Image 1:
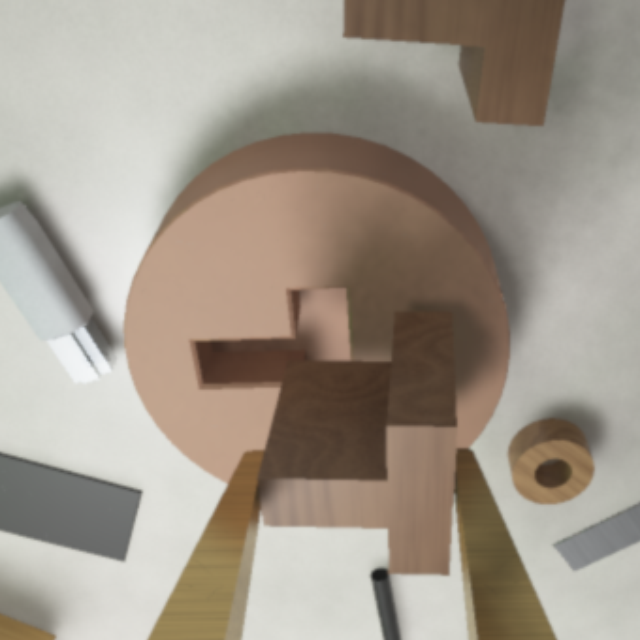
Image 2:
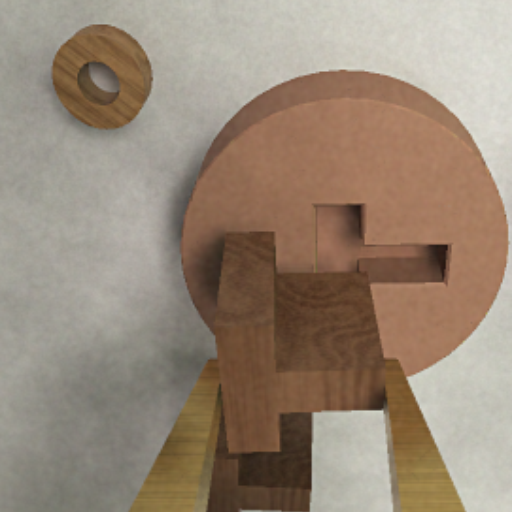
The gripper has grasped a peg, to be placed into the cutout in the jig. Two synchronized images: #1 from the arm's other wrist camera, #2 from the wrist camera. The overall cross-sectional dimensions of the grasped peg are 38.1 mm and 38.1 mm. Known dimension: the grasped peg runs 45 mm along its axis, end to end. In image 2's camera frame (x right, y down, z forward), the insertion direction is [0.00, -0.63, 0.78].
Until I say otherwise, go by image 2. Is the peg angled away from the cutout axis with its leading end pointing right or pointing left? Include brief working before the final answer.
Leading end at (299, 292)
30 mm back along its center line: (302, 355)
If it were straight, that would be at (296, 355)
The difference has a component of 5.5 px right
At about 3.99 px/mm, that's 5.5 / 3.99 = 1.4 mm
Its rear end leans asin(1.4 / 30) = 3° that way, so its leading end points left
Answer: left
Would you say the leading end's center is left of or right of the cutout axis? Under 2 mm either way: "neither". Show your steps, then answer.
Leading end at (299, 292), cutout at (381, 266)
Gap along the axis ≈ 12.3 mm
Pushed straight in, it lands at (300, 270)
Its miss has a component of 81.1 px left
Scale that way ≈ 3.37 px/mm
Offset = 81.1 / 3.37 = 24.1 mm
Answer: left
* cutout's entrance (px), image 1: (274, 362)
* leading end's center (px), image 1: (369, 383)
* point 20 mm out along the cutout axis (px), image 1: (265, 407)
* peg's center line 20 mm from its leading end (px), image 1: (363, 432)
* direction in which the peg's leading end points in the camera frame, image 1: [0.05, -0.62, 0.78]
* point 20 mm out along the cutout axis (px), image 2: (386, 303)
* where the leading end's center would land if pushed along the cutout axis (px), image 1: (369, 357)
